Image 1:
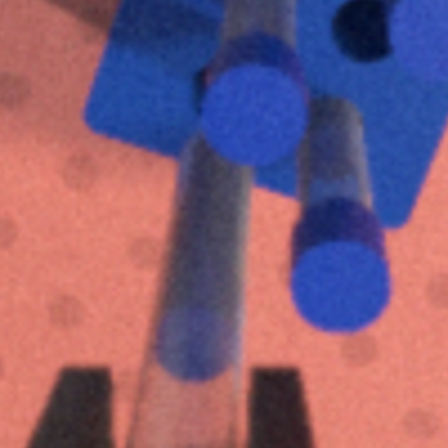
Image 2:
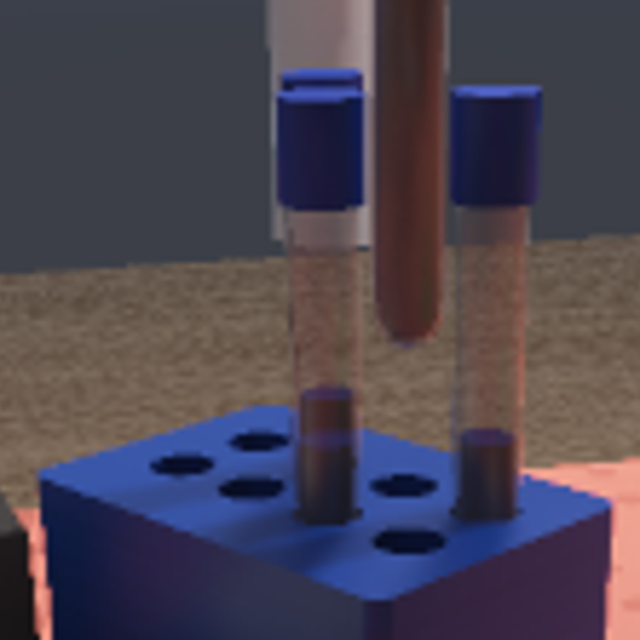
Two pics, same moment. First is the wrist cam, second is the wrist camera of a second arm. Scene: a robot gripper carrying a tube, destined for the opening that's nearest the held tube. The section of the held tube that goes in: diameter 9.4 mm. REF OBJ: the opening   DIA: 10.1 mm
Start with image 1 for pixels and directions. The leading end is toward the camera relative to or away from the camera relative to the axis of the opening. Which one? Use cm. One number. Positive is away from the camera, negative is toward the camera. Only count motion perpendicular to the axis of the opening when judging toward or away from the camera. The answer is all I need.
-0.03
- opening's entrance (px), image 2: (409, 540)
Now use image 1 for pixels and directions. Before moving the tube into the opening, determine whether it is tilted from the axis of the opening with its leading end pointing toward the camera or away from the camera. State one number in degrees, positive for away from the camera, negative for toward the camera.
0
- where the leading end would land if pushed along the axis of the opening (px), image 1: (224, 91)
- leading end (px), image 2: (407, 345)
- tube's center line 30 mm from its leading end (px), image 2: (408, 98)
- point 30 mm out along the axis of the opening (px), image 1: (216, 164)
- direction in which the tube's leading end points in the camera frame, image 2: [0.03, 0.90, 0.44]
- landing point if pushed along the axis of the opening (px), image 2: (406, 540)
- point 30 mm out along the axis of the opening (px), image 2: (410, 319)
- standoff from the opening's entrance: 2.65 cm
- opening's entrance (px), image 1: (225, 94)
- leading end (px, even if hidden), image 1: (217, 153)
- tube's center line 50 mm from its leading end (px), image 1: (197, 319)
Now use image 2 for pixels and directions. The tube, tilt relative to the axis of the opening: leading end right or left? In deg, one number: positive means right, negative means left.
0
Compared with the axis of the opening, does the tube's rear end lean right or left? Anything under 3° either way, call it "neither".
neither
